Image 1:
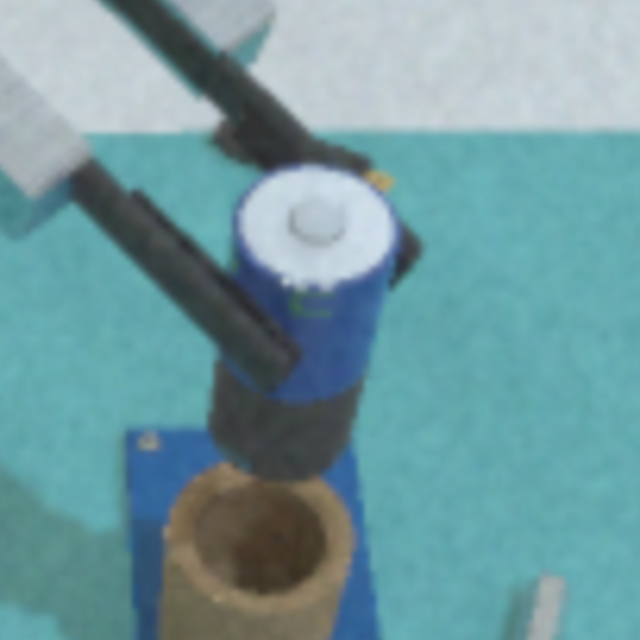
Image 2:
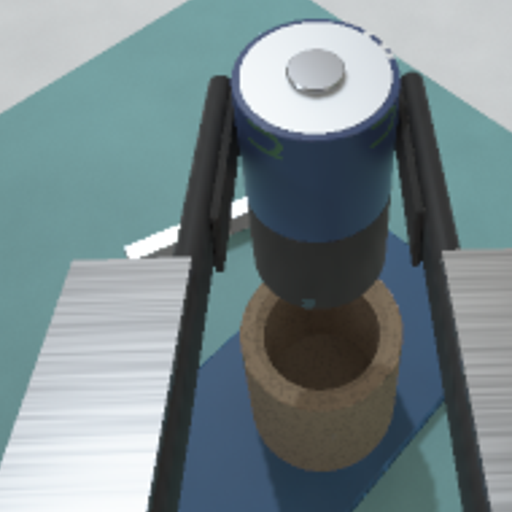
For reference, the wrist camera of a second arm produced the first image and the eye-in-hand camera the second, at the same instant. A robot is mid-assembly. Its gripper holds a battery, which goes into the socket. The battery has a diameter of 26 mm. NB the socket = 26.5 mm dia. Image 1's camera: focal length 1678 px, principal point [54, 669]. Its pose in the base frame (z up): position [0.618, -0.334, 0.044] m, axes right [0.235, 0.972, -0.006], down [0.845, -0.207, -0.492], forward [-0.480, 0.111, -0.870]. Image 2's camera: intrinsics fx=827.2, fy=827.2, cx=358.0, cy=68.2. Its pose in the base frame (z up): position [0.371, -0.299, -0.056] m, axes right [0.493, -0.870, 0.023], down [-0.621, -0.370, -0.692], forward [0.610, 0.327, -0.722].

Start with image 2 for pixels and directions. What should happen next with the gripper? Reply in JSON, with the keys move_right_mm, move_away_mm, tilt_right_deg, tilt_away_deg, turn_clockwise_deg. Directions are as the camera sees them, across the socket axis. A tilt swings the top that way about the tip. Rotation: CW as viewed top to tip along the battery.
{"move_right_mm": 0.0, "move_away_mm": 0.0, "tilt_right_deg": 0, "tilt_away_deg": 0, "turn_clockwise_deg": 0}
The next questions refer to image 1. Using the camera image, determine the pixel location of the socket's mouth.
[260, 531]
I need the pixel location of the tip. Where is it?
[279, 425]
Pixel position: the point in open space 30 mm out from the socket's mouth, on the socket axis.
[277, 438]
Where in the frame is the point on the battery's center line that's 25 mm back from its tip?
[296, 332]
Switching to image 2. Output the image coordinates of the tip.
[320, 249]
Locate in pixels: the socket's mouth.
[321, 328]
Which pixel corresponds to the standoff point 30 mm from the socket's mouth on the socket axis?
[320, 258]
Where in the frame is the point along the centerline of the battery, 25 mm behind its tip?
[318, 172]
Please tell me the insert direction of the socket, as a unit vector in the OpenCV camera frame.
[-0.02, 0.69, 0.72]
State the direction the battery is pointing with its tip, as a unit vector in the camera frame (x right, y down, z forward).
[-0.02, 0.69, 0.72]
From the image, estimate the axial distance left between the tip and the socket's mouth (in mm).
33.6
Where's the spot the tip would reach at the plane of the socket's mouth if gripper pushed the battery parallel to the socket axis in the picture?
[321, 328]
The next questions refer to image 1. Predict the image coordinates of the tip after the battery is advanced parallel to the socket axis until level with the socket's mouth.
[260, 531]
